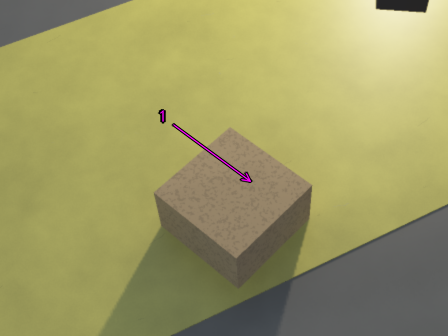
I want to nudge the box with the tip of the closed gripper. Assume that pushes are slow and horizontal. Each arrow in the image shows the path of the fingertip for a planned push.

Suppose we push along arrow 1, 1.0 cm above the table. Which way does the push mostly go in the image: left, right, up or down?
right

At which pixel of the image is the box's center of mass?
(234, 206)

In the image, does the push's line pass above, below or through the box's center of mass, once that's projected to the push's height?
Above it

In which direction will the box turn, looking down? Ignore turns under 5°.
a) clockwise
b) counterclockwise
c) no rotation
a
